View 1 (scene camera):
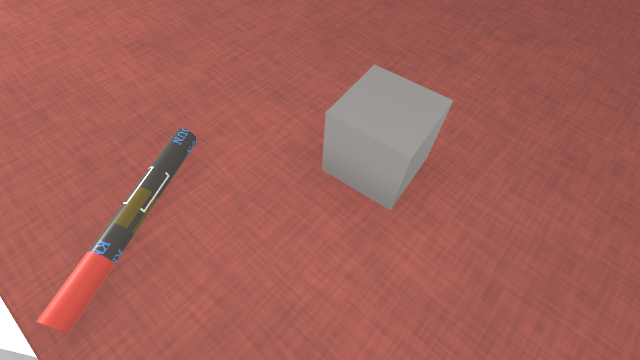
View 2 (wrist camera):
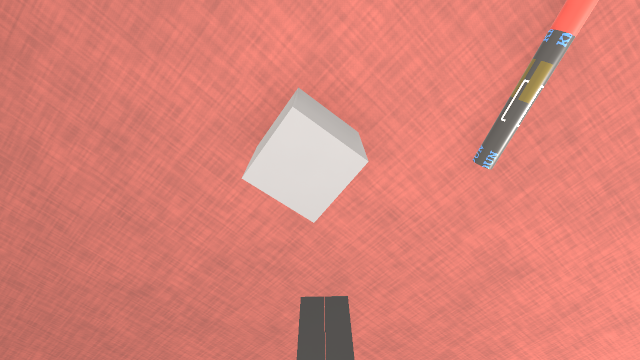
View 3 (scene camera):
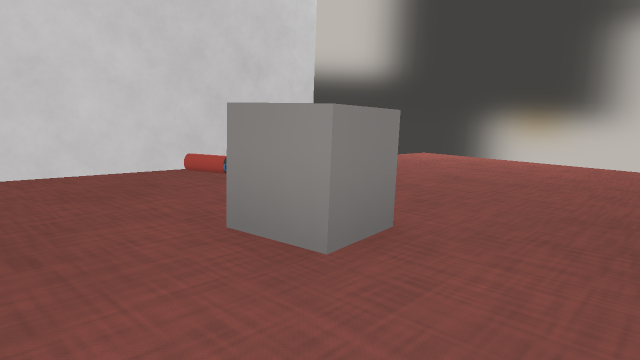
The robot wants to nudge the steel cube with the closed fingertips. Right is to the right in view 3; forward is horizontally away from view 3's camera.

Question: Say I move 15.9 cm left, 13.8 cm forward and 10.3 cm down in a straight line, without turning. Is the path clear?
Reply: Yes.
